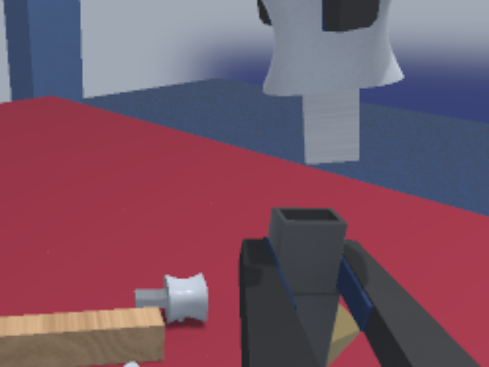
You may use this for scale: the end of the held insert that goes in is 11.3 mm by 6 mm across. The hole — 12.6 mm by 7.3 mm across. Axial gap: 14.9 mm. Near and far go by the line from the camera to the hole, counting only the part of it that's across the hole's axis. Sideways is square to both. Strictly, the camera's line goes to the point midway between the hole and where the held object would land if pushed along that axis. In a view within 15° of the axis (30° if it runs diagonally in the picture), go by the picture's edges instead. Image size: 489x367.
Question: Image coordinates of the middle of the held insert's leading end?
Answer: [331, 158]

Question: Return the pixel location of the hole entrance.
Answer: [308, 214]

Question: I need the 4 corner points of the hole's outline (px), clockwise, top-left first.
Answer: [278, 208], [329, 209], [340, 220], [287, 220]

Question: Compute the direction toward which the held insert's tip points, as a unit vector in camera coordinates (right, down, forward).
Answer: [0.16, 0.91, 0.38]

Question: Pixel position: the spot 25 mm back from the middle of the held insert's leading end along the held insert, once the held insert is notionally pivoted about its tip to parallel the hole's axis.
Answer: [351, 43]

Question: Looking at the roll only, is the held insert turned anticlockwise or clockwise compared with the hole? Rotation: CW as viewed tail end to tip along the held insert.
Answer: clockwise

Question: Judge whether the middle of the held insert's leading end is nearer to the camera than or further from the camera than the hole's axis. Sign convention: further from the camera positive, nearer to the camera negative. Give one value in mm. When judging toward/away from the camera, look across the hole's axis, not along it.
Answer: -1.9

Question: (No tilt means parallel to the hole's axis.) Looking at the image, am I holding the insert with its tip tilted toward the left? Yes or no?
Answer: No

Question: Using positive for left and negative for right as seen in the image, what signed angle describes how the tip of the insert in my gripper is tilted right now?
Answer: -10°

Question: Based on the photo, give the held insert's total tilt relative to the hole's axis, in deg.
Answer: 10°
